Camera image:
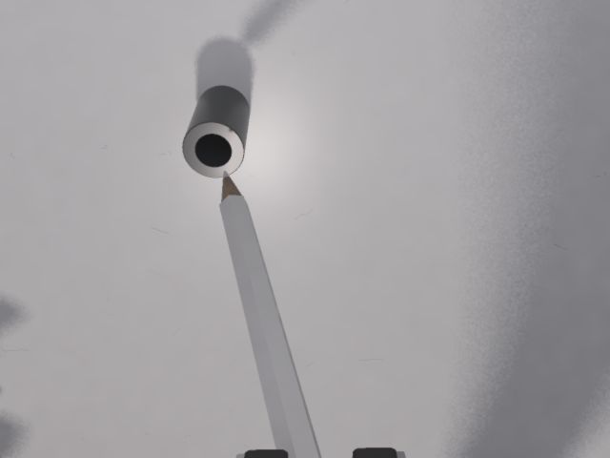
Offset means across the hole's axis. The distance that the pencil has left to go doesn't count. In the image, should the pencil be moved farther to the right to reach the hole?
No
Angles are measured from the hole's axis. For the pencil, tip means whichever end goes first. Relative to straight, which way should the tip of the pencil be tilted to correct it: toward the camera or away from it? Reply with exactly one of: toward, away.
away
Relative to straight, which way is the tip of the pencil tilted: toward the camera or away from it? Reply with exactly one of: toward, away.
toward
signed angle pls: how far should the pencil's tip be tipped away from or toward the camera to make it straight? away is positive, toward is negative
+7°
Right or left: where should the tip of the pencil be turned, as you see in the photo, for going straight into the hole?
right
